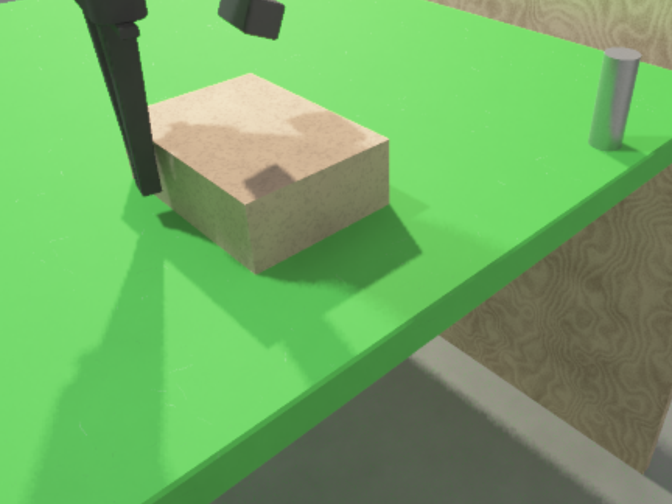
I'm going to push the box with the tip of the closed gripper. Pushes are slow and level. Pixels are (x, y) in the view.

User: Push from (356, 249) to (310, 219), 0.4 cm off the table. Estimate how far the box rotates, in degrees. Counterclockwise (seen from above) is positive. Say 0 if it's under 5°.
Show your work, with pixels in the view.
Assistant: In the view, it goes mostly left.
The center of mass is at (252, 159). Projected to the push's height, it's at (256, 185).
The push's line passes through the center of mass.
Pushing left, through the center of mass, slides it with almost no turn.
Answer: 0
